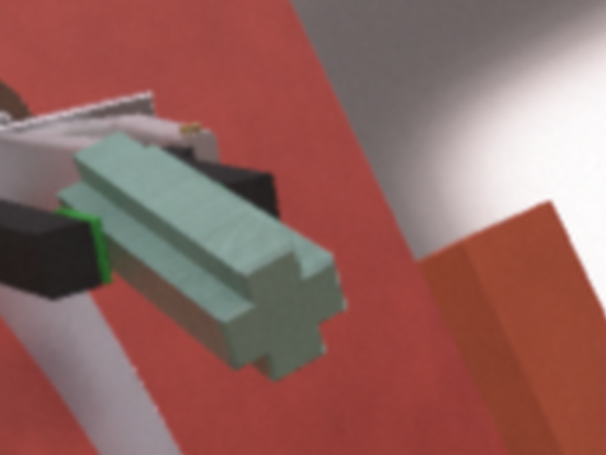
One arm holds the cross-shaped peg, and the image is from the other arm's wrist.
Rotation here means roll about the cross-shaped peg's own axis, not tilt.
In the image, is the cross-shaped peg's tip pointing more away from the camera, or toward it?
Toward
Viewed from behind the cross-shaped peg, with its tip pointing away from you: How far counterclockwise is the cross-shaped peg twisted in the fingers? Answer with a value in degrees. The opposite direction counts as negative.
-14
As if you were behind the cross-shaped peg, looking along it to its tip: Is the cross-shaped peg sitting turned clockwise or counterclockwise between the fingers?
Clockwise
